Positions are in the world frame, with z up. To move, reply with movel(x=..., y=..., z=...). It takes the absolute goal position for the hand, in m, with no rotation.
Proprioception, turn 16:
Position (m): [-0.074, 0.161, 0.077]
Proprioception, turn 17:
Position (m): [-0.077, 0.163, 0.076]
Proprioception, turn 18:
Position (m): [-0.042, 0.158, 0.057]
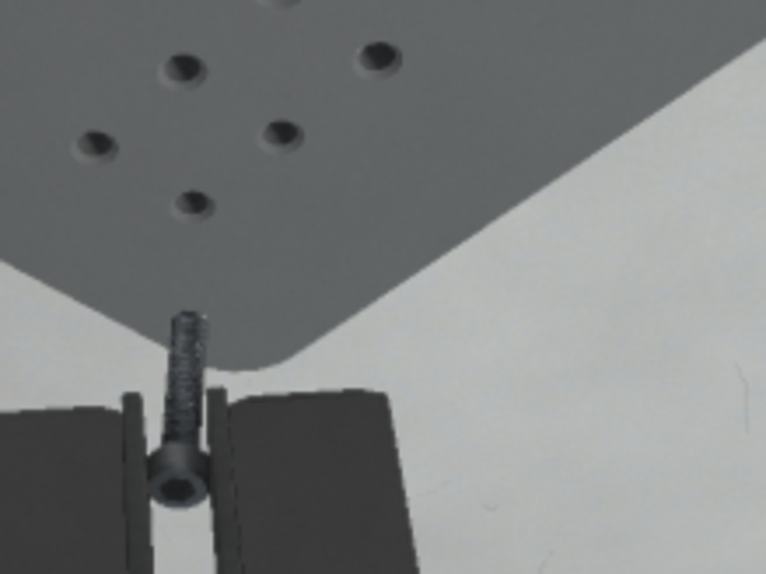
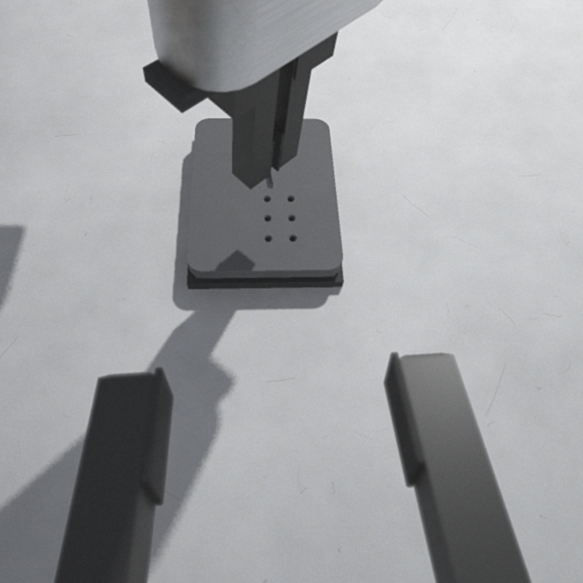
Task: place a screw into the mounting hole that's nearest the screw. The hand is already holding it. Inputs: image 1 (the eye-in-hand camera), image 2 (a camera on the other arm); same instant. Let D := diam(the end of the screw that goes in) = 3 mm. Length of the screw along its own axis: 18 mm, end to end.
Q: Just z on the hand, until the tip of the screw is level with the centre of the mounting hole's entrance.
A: movel(x=-0.042, y=0.158, z=0.029)
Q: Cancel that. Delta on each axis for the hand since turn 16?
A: [0.032, -0.003, -0.020]
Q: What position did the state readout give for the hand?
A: [-0.042, 0.158, 0.057]
